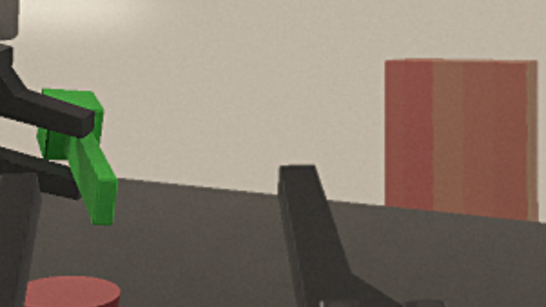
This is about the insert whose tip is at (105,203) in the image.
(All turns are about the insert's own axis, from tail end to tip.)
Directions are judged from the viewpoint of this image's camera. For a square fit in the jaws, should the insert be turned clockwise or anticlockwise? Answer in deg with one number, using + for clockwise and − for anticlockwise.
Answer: -4
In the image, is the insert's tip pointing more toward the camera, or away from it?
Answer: toward
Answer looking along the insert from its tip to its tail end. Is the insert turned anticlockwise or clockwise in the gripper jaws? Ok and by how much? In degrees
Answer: 4° clockwise
